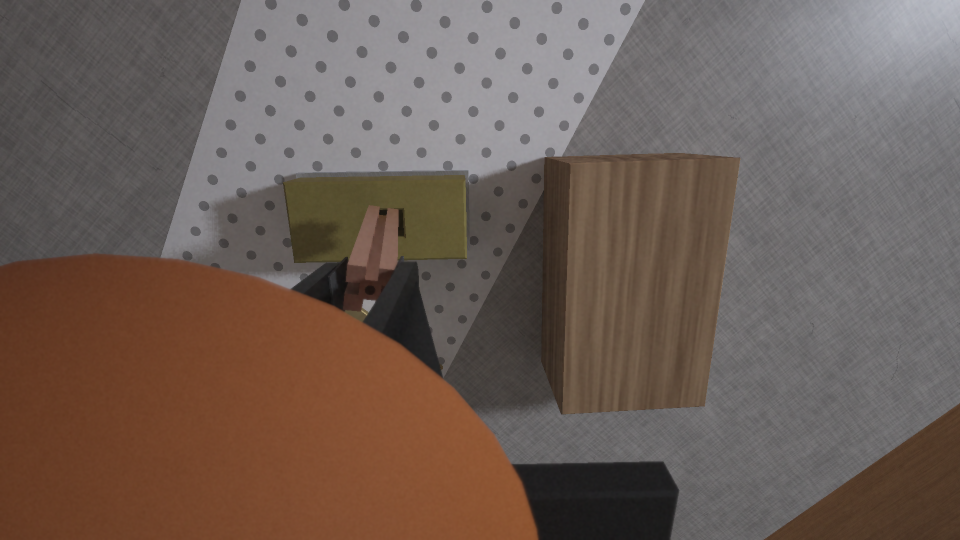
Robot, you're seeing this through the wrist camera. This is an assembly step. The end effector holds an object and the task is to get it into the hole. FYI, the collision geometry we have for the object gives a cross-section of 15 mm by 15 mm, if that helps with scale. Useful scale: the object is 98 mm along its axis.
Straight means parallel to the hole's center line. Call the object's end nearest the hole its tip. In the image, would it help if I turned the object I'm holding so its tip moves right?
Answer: Yes
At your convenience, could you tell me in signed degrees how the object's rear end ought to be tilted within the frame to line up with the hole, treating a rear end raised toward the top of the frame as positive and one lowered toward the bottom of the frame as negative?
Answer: +2°
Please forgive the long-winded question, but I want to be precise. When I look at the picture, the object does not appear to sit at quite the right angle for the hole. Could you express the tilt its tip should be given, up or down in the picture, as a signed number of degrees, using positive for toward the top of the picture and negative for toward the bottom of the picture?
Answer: -2°
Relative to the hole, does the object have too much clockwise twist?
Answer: Yes.
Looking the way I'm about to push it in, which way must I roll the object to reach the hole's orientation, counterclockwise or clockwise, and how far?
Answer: Counterclockwise, 11°.
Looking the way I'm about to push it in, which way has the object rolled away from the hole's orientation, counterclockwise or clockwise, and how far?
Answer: Clockwise, 11°.
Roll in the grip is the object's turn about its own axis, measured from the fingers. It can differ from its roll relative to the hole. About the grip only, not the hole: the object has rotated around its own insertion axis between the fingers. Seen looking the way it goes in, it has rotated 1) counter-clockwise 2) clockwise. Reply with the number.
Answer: 2
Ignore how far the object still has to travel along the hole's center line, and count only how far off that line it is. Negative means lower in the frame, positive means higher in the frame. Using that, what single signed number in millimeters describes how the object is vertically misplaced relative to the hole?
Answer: +6 mm
